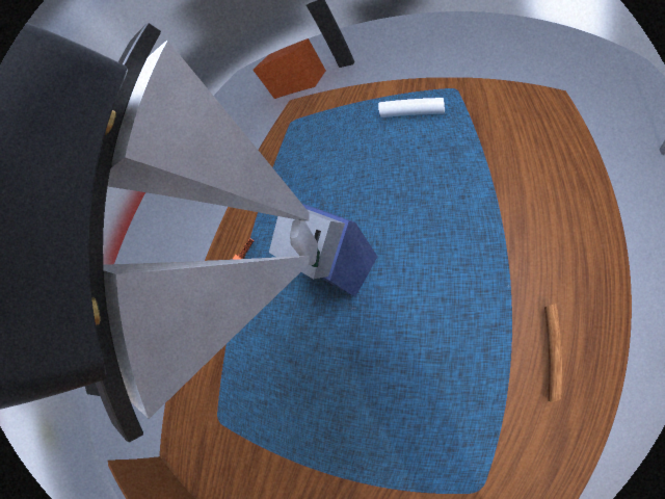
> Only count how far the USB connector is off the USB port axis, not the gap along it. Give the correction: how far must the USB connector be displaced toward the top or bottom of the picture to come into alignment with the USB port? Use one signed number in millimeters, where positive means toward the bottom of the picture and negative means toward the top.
-16.0 mm
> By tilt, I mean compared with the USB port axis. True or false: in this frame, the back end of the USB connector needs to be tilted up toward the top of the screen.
False
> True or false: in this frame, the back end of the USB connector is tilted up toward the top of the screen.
True
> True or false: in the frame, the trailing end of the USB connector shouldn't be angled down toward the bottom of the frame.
False
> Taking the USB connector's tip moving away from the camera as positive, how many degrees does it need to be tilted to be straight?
-24°
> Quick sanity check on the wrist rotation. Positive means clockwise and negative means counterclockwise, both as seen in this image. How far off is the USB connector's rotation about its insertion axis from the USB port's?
-24°
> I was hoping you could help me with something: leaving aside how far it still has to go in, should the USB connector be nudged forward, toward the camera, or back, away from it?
back
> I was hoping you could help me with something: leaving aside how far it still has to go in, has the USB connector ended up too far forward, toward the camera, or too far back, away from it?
forward
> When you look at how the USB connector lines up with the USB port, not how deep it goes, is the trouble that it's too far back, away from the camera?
No
